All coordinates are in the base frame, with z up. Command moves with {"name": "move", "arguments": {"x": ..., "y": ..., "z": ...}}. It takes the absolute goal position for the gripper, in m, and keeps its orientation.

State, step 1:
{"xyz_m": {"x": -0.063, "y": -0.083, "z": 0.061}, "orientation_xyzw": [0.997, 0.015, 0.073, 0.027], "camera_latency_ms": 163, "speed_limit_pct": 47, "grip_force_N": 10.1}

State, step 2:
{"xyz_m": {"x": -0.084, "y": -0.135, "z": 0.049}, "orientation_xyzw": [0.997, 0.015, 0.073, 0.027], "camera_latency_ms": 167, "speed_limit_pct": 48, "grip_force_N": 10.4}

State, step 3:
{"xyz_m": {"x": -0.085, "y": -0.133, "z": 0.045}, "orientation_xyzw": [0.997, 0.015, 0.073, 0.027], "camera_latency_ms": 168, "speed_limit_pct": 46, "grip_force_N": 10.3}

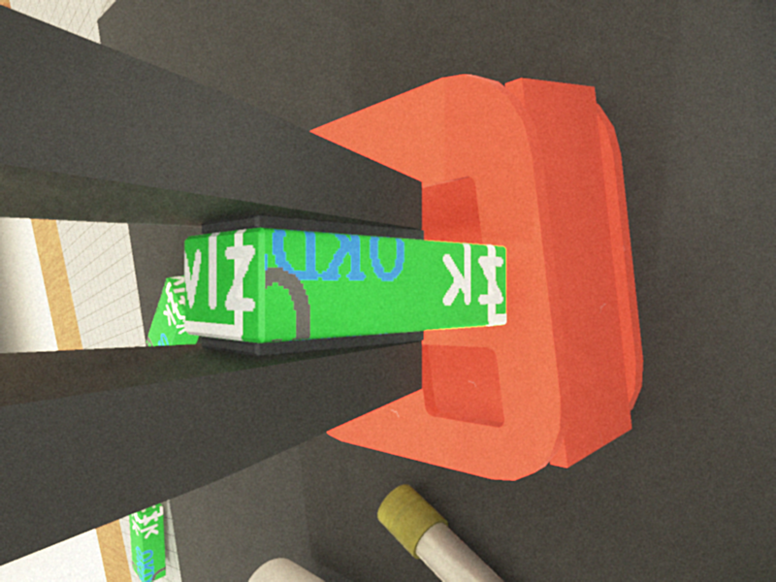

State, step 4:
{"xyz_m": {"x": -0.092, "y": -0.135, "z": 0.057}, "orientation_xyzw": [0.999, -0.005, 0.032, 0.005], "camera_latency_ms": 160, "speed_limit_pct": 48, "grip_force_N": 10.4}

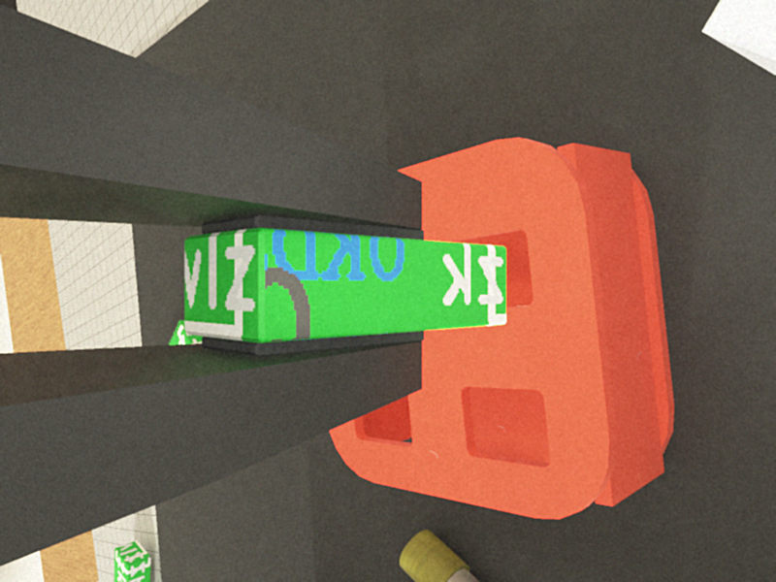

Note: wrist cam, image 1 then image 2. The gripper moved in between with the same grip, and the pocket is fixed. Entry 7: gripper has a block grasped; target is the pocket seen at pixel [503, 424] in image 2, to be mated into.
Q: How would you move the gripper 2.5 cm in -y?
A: {"name": "move", "arguments": {"x": -0.092, "y": -0.160, "z": 0.057}}
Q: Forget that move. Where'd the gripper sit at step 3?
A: {"x": -0.085, "y": -0.133, "z": 0.045}
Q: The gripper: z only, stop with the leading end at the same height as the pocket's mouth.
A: {"name": "move", "arguments": {"x": -0.092, "y": -0.135, "z": 0.041}}
